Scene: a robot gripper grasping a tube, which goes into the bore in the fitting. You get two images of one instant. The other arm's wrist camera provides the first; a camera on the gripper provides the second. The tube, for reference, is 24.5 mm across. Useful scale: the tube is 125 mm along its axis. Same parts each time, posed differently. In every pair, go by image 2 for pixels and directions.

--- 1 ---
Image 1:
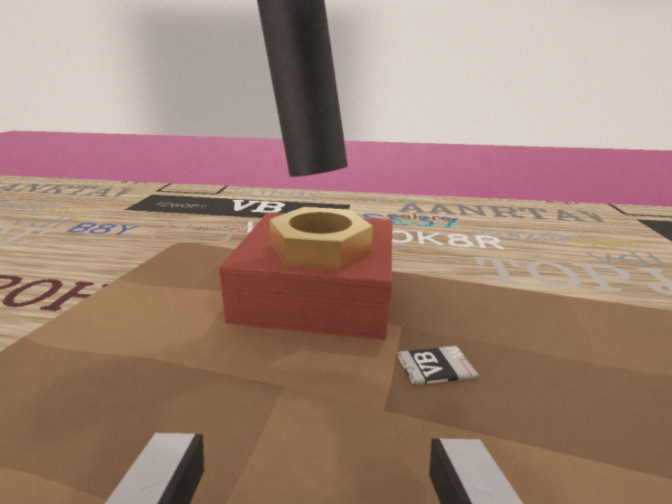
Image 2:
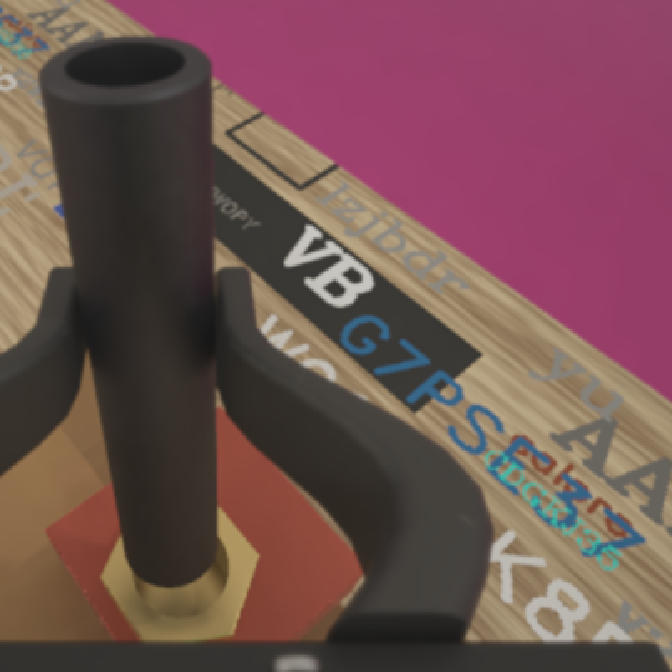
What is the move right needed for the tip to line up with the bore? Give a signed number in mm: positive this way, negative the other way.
2

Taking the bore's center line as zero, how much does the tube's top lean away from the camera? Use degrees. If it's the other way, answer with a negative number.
13.2

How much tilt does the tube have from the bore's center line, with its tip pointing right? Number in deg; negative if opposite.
0.4

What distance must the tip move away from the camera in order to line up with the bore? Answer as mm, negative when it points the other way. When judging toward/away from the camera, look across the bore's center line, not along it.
1

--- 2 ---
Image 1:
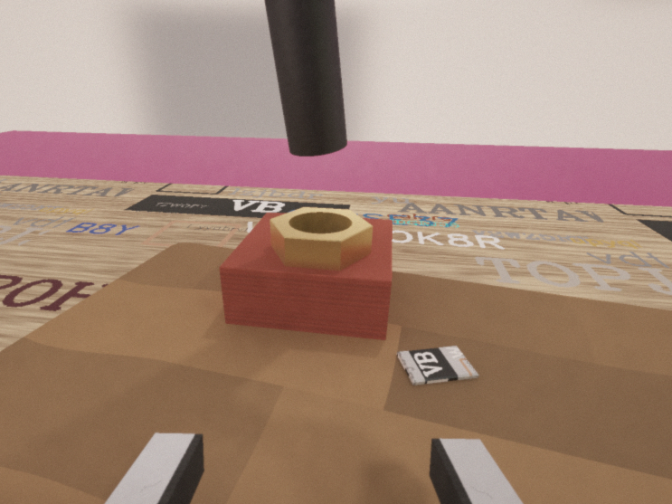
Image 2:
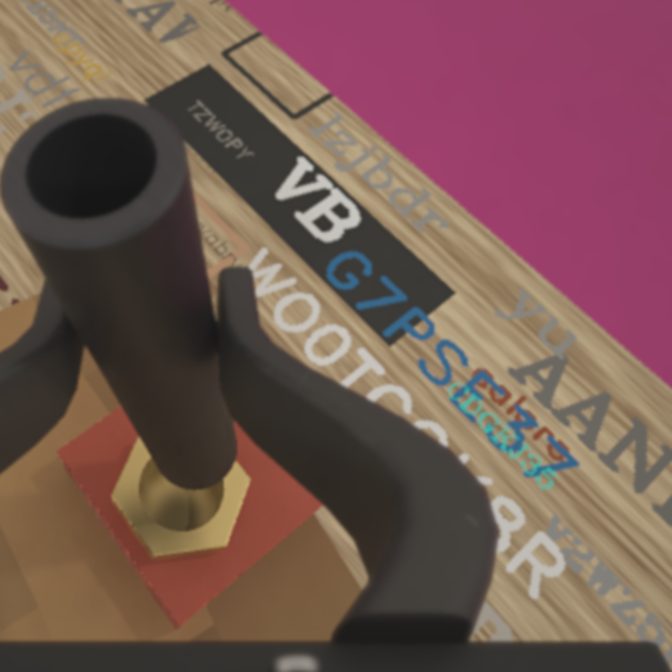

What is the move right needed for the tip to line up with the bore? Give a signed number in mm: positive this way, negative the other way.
-3

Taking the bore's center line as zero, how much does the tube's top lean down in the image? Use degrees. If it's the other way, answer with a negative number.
-1.1

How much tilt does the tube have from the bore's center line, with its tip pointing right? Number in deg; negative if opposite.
9.6

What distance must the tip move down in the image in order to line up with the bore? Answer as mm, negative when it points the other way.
5

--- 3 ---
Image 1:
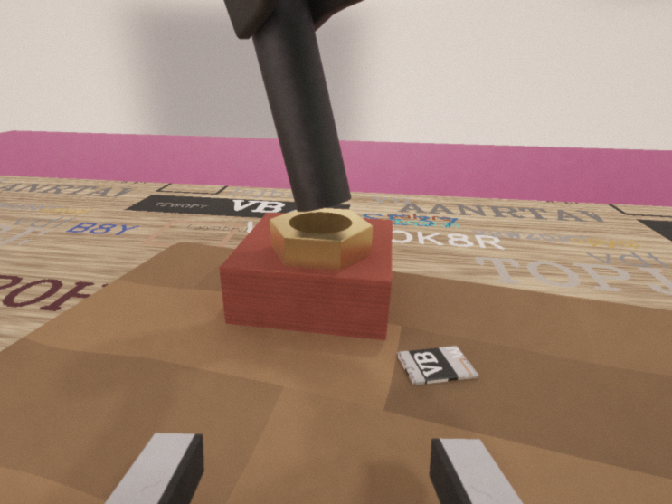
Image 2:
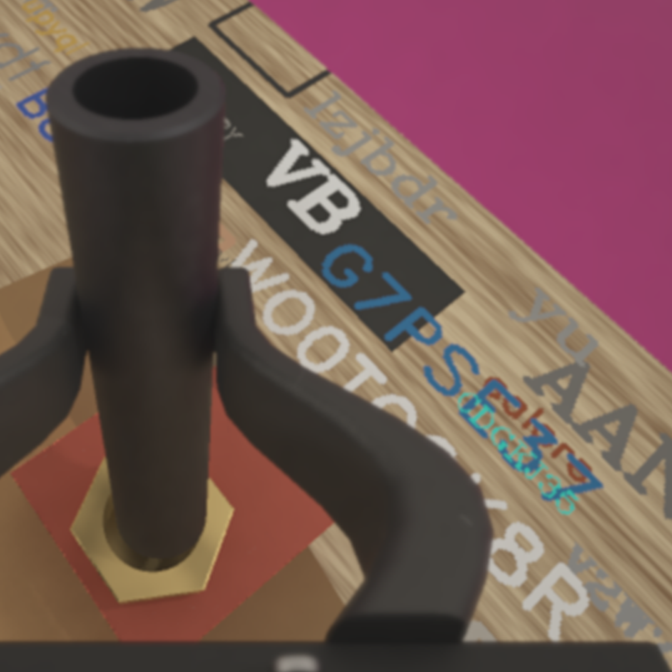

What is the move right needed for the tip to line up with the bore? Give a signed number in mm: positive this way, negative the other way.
-2

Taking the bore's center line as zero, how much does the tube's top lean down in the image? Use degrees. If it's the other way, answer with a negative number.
-17.0

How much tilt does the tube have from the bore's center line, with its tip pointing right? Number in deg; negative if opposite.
3.6

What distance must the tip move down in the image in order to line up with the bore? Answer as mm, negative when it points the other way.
0

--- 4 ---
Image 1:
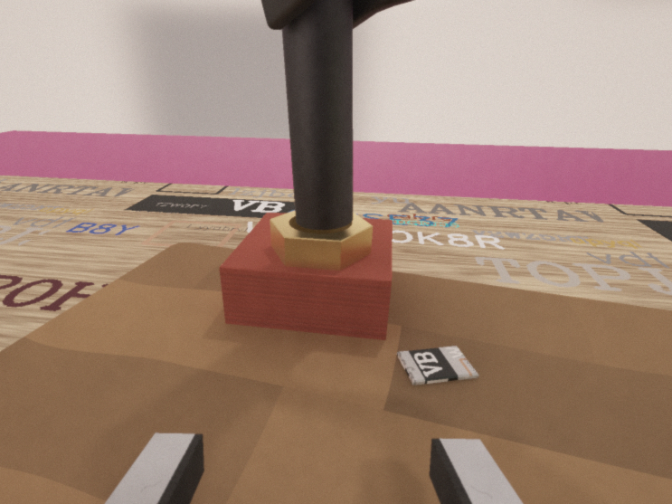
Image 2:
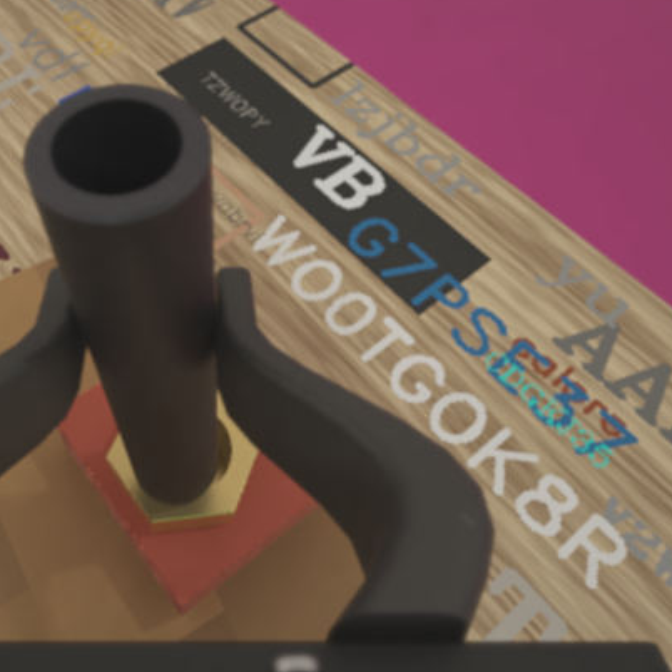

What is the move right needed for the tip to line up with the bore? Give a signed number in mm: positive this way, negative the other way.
3

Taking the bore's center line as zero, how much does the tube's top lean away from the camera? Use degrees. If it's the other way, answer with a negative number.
1.2

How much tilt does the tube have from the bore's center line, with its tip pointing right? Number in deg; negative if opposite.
2.9

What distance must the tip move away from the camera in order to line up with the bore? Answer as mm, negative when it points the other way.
5

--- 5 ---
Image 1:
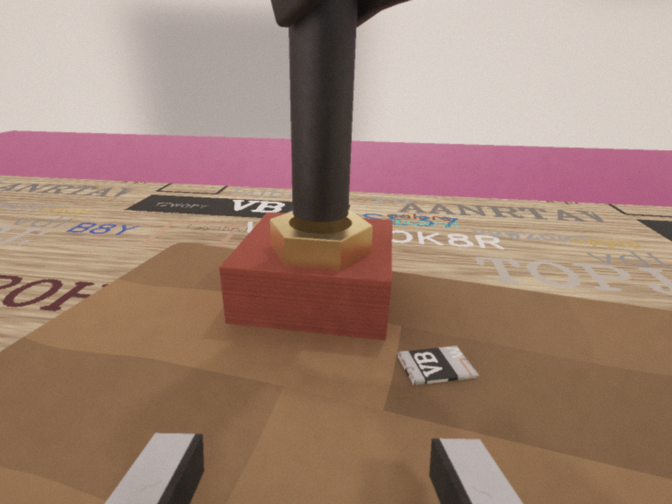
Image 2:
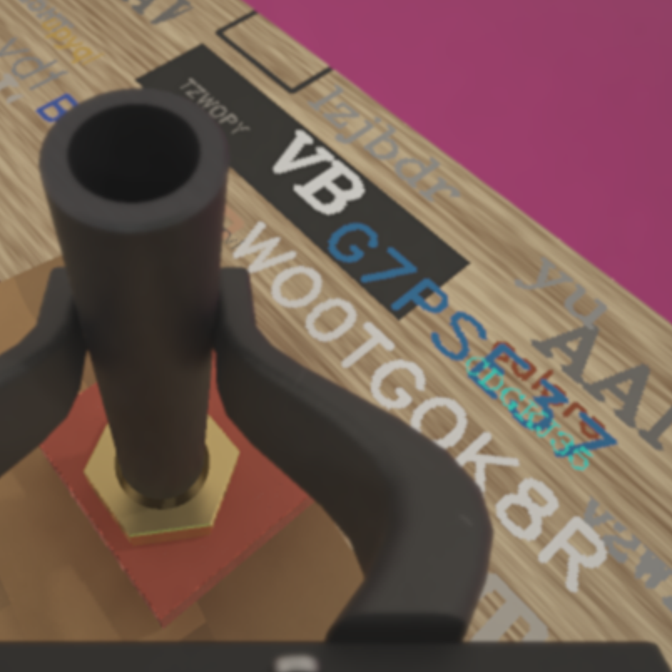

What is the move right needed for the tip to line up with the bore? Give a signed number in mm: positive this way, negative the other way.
0

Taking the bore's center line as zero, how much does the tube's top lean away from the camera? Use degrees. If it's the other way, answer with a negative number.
0.0

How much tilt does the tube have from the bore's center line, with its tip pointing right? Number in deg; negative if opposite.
0.0

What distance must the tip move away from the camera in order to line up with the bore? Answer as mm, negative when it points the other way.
0
